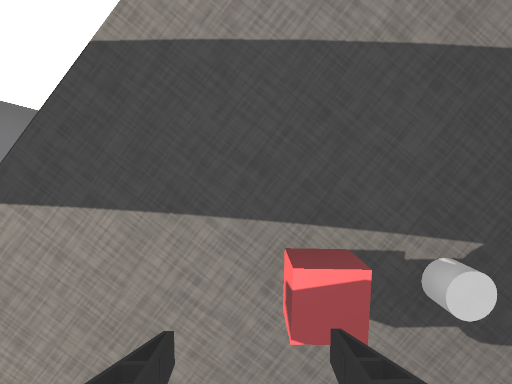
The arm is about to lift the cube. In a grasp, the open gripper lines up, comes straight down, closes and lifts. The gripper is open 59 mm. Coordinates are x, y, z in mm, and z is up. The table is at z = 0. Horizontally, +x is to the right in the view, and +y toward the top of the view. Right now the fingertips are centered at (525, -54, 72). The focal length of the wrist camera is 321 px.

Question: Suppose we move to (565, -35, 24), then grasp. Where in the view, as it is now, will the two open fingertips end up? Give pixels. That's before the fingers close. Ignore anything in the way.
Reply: (272, 262) and (384, 261)

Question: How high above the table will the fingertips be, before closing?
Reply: 24 mm

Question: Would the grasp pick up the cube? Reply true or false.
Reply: true
